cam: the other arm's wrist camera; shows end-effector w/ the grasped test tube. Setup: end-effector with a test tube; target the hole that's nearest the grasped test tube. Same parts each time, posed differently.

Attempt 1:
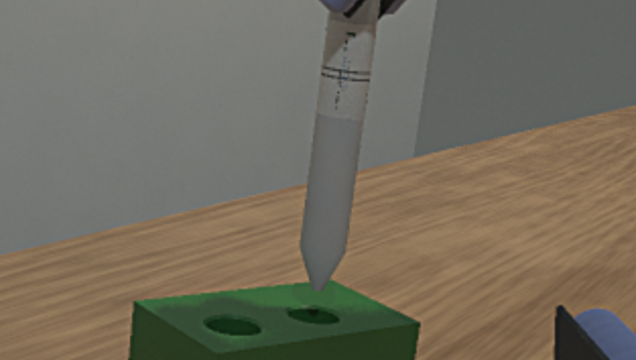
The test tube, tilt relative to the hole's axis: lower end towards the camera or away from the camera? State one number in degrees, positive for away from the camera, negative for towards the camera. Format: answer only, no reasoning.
0
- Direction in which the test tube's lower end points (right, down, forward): [-0.13, 0.96, 0.25]

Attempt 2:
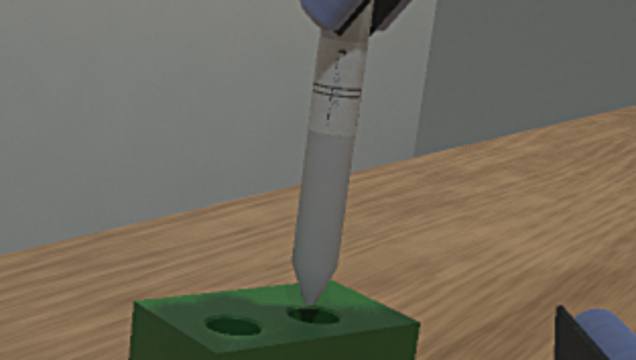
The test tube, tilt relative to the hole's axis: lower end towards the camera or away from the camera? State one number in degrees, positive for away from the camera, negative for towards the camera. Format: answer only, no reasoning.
0
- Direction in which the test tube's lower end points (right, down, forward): [-0.13, 0.96, 0.25]

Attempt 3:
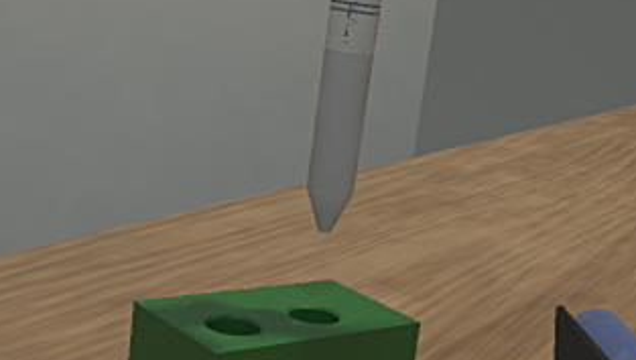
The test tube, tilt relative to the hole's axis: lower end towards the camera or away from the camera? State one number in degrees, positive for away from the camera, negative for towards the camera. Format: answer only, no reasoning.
-1
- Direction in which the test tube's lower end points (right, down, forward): [-0.14, 0.96, 0.24]

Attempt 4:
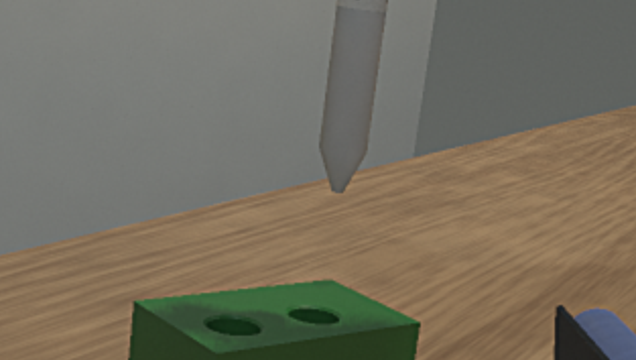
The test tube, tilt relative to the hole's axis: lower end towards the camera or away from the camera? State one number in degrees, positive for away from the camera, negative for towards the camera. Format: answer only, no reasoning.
2
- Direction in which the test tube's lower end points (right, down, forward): [-0.13, 0.95, 0.29]
